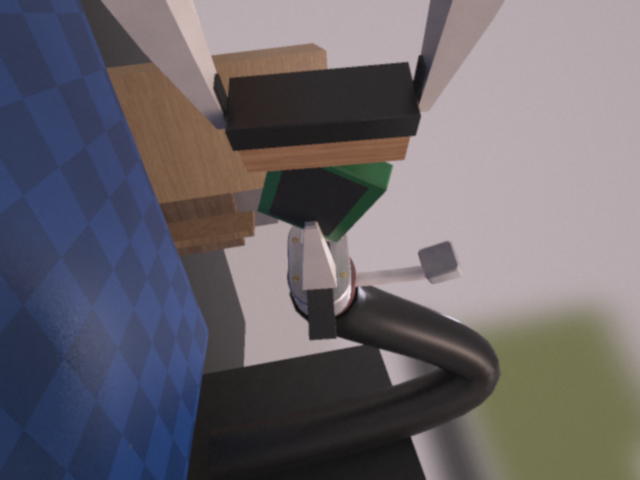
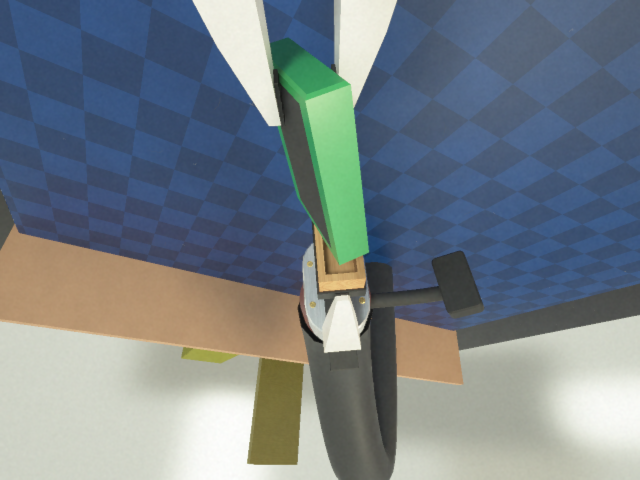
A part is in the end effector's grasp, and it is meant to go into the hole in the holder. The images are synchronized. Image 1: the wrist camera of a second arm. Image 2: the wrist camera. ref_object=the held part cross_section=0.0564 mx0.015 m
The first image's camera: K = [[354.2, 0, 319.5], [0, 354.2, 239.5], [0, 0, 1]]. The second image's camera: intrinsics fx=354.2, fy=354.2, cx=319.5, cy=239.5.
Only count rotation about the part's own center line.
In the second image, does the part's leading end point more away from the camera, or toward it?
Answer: Away
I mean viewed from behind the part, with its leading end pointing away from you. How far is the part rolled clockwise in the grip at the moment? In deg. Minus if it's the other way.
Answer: -19
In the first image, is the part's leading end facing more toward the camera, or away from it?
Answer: Toward
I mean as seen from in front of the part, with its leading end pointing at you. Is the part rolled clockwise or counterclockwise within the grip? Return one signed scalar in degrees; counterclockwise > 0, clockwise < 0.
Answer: -19
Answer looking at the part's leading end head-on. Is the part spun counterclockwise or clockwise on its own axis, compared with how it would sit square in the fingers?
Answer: Clockwise
